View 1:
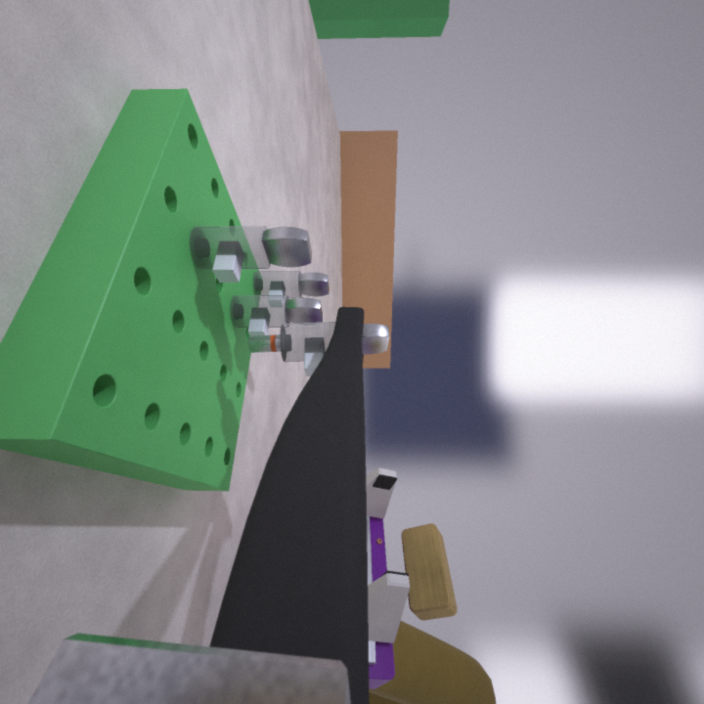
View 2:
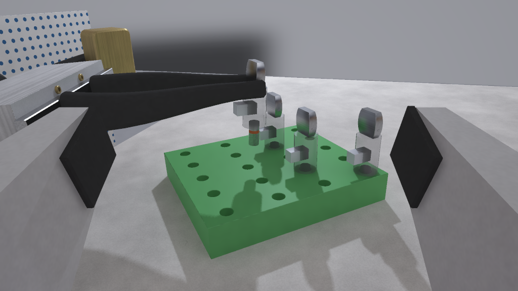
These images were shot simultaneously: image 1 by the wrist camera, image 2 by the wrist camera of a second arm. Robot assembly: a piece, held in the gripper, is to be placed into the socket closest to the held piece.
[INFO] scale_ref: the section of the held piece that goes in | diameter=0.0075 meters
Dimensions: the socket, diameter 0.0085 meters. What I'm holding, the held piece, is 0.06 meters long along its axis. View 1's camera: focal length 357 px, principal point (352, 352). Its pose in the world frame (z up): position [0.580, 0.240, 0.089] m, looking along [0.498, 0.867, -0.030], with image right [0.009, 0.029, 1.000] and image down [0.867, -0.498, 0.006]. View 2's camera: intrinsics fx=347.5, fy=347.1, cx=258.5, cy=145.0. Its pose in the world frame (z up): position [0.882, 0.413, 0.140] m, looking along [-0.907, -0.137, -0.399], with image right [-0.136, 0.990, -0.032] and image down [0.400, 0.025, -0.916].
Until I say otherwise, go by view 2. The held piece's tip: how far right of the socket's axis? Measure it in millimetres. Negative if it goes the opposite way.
5.0

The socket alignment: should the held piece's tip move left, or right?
left

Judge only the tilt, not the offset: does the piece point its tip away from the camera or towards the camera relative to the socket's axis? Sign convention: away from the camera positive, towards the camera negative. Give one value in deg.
-0.4
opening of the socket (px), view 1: (204, 351)
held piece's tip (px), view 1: (250, 344)
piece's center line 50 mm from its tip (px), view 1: (365, 339)
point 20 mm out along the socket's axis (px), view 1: (251, 351)
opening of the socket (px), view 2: (247, 166)
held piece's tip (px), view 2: (253, 144)
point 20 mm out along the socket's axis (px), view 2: (246, 142)
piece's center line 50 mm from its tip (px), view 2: (255, 75)
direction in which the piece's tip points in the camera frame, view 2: [-0.03, 0.92, 0.39]
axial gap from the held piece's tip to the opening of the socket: 18.3 mm
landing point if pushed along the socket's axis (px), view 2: (254, 166)
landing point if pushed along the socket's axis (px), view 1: (208, 344)

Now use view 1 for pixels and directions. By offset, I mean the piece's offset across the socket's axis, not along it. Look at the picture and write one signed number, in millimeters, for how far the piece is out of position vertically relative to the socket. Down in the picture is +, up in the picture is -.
-3.0 mm

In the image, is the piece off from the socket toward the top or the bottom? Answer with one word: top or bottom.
top
